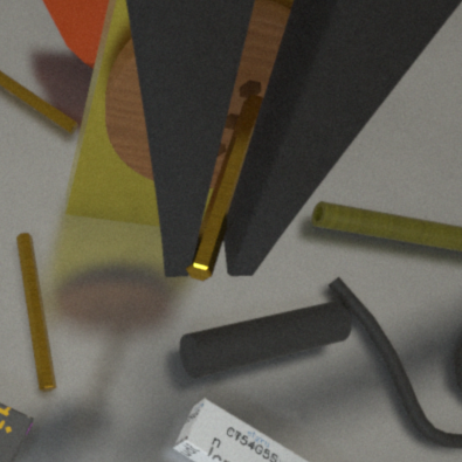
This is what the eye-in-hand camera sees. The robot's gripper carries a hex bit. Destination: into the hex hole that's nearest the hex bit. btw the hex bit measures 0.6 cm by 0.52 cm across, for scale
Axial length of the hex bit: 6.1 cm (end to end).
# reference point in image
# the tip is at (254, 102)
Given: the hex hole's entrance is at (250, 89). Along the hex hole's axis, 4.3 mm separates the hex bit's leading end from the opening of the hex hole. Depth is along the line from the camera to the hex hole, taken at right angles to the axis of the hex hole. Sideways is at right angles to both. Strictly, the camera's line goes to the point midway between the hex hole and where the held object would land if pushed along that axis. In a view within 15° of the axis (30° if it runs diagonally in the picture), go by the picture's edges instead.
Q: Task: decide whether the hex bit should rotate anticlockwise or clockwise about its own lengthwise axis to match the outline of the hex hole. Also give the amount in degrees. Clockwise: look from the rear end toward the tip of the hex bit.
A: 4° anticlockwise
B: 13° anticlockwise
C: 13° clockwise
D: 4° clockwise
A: C

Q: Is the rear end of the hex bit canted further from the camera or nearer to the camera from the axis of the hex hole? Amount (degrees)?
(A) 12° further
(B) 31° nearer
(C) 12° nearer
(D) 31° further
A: C

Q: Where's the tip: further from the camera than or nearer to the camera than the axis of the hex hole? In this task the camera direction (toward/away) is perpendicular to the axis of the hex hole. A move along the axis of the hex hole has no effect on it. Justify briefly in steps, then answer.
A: Tip at (254, 102), hex hole at (250, 89)
Gap along the axis ≈ 4.3 mm
Pushed straight in, it lands at (253, 91)
Its miss has a component of 2.5 px further from the camera
Scale that way ≈ 2.81 px/mm
Offset = 2.5 / 2.81 = 0.9 mm
=> further
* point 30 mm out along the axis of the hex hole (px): (263, 175)
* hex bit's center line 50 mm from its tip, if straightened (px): (279, 259)
